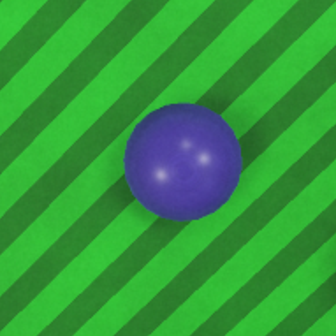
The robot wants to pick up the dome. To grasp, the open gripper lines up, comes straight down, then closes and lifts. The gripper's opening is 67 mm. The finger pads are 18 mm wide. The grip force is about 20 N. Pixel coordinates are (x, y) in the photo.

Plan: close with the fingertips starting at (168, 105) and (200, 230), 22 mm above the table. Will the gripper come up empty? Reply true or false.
true
